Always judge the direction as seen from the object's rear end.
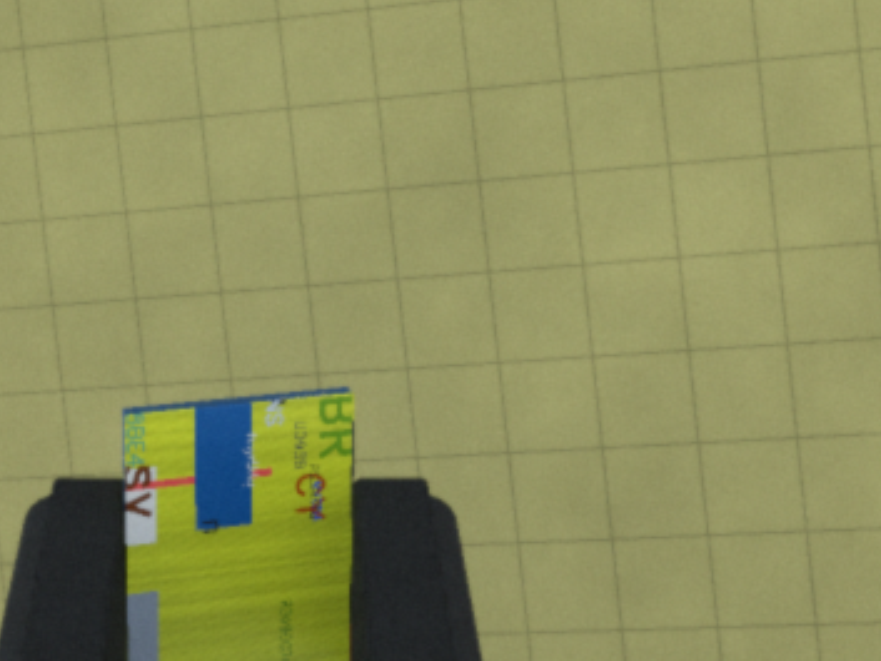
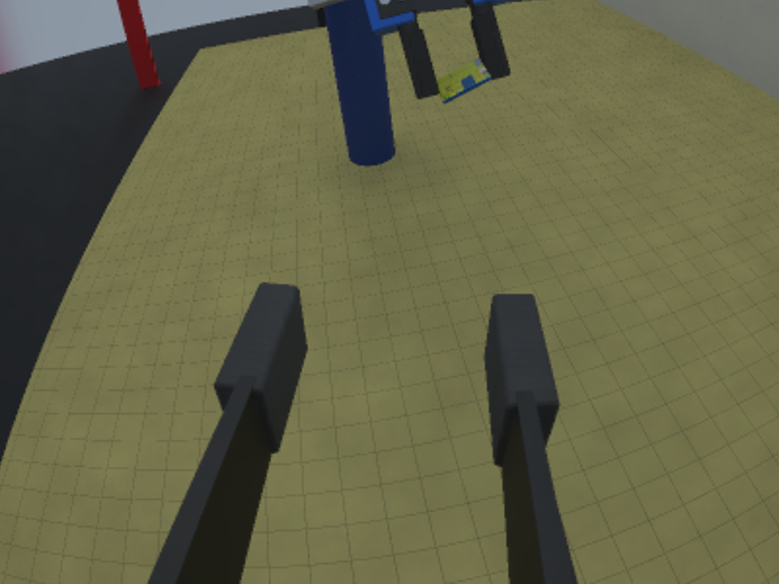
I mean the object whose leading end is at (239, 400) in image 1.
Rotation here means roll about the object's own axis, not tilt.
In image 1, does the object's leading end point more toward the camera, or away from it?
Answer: toward
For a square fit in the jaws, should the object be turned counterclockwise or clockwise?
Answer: counterclockwise
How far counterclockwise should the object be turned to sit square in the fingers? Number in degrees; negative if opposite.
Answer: 14
